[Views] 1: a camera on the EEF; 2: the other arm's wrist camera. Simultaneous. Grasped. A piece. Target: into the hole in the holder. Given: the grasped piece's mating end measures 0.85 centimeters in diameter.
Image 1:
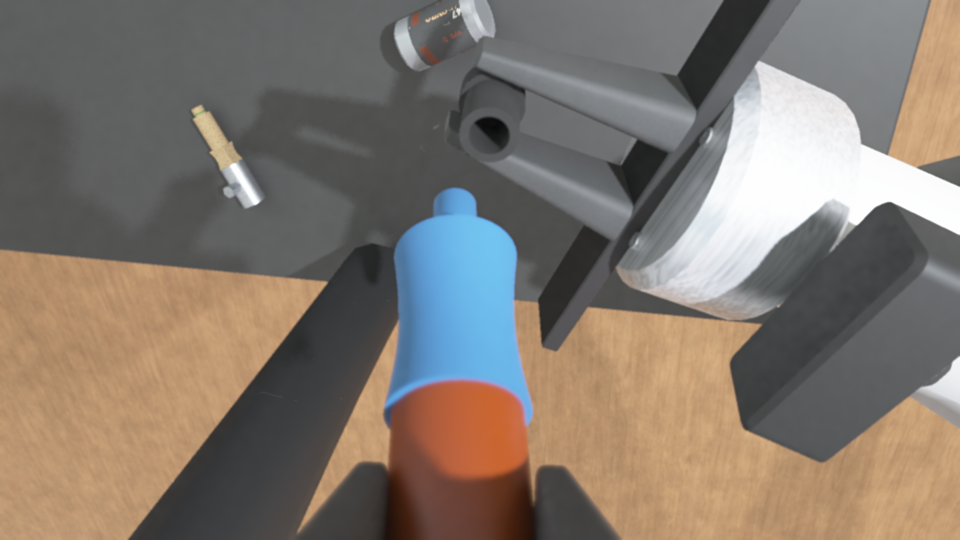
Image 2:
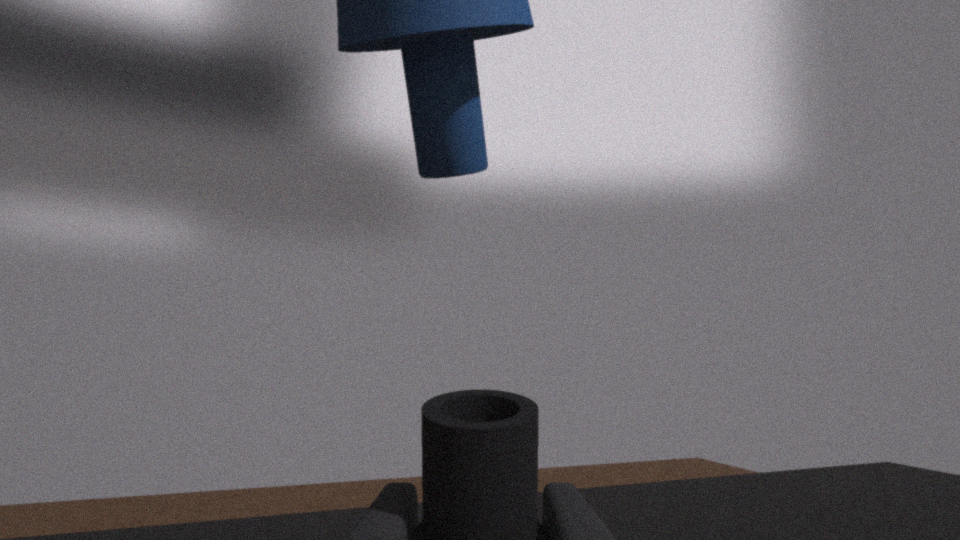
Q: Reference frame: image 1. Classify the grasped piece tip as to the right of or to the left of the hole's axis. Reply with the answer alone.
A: left
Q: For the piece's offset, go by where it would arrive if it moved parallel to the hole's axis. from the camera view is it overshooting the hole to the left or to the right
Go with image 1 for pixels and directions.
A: to the left
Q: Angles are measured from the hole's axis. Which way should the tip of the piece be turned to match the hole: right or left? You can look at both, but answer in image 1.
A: Right
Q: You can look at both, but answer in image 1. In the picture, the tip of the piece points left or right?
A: left
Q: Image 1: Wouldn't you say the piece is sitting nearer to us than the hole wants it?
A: No
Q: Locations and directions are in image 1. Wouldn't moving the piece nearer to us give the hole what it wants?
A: Yes
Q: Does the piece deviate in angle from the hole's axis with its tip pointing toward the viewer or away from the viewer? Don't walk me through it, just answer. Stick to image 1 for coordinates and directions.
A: toward
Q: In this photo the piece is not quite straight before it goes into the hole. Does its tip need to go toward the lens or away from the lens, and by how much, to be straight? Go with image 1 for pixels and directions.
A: Away from the lens, 9°
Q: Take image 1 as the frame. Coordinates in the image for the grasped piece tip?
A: [454, 203]
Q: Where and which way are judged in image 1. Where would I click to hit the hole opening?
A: [489, 135]
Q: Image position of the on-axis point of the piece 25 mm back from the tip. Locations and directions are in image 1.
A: [456, 298]
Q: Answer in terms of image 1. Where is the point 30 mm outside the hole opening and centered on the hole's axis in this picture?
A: [482, 204]
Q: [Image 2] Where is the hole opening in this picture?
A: [479, 407]
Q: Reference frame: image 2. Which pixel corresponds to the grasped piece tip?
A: [453, 172]
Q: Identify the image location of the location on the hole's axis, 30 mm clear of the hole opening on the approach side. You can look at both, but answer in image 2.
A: [479, 155]
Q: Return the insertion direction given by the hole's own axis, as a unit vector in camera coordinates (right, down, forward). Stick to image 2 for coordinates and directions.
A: [0.00, 0.99, 0.13]
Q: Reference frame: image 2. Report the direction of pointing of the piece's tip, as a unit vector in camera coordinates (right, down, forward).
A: [0.12, 0.96, 0.27]
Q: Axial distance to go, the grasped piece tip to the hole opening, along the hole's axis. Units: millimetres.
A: 28.1 mm
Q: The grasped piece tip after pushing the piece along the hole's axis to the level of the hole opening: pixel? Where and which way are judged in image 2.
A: [455, 394]
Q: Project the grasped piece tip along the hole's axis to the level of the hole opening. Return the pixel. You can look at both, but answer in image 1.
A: [464, 139]
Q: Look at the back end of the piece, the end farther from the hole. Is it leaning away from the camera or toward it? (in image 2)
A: Toward it
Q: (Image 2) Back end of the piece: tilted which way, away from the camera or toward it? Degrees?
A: Toward the camera, 8°
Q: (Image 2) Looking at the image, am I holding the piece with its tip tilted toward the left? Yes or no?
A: No
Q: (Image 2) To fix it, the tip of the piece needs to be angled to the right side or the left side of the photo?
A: It needs to be angled to the left side.
